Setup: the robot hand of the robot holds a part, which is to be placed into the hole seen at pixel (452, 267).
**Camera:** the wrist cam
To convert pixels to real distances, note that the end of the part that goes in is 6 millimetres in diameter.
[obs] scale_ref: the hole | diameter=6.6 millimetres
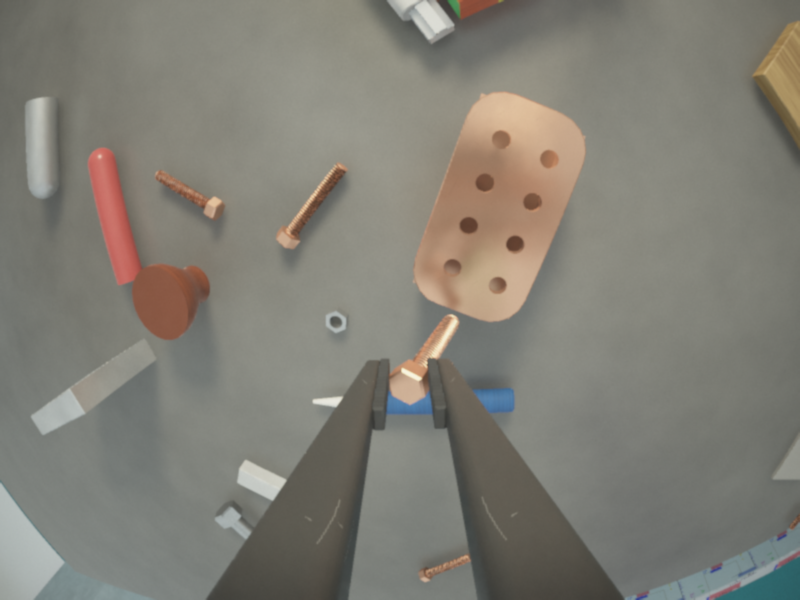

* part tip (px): (451, 322)
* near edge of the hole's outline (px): (453, 259)
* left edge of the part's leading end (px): (443, 320)
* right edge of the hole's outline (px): (461, 269)
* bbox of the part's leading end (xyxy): [443, 314, 459, 330]
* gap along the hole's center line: 10.0 mm
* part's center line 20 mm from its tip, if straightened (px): (447, 348)
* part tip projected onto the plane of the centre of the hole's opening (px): (452, 311)
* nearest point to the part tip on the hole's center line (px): (451, 275)

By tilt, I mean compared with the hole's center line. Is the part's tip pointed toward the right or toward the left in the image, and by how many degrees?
Toward the right, 12°

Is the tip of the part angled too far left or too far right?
Too far right

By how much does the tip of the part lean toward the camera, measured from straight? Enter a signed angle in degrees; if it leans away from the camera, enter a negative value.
2°

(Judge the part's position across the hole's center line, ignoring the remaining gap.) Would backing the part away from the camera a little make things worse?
Yes

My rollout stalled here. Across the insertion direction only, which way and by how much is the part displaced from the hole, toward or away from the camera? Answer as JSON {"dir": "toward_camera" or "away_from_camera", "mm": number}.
{"dir": "away_from_camera", "mm": 16.5}

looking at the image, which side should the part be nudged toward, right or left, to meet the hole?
left

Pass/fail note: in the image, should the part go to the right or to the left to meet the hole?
To the left
